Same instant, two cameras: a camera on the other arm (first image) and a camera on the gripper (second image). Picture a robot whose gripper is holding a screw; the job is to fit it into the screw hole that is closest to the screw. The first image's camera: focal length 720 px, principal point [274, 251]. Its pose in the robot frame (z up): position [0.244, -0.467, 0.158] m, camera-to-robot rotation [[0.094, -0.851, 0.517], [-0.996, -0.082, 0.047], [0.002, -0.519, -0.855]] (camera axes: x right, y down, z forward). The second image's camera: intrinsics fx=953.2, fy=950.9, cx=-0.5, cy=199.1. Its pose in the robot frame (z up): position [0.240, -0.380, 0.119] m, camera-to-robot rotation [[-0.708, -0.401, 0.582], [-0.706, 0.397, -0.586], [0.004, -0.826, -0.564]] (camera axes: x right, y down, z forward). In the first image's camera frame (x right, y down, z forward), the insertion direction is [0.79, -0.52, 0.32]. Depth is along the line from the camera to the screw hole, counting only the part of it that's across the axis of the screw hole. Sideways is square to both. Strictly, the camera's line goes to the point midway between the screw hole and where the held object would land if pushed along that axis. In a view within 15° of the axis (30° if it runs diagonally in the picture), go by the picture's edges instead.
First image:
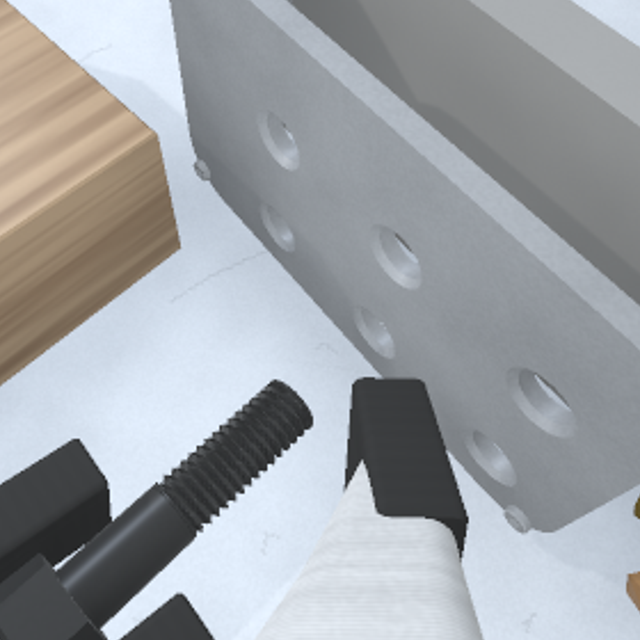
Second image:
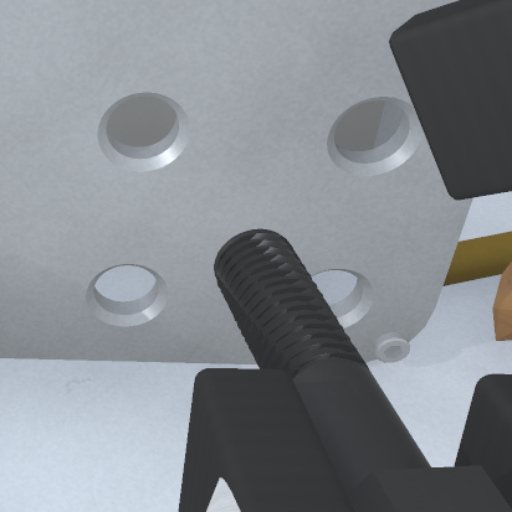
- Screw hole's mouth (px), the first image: [394, 257]
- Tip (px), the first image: [292, 402]
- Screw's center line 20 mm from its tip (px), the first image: [197, 490]
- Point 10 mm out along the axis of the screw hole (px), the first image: [352, 287]
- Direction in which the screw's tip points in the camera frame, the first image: [0.71, -0.56, 0.42]
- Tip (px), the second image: [252, 261]
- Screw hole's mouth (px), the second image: [143, 133]
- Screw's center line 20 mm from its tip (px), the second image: [312, 368]
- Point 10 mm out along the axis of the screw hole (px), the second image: [150, 168]
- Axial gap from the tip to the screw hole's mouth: 3.14 cm
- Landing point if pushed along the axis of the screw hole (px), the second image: [212, 131]
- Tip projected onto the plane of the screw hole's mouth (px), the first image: [435, 295]

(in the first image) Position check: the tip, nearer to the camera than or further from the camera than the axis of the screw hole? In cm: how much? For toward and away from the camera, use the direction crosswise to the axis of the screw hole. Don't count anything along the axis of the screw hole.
0.35 cm nearer

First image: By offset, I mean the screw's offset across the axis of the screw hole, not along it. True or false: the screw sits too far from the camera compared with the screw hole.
False

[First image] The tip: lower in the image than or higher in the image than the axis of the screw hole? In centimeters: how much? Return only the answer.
0.96 cm lower

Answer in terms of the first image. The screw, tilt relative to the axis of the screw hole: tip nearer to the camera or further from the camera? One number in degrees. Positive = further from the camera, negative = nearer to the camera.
6

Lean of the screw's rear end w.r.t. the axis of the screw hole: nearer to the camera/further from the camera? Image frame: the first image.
Nearer

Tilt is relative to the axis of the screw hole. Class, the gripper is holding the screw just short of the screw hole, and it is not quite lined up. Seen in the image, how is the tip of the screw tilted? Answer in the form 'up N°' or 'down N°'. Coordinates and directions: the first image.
up 5°

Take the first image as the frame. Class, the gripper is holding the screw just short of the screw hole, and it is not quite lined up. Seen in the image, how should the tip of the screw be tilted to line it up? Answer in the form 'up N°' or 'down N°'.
down 5°
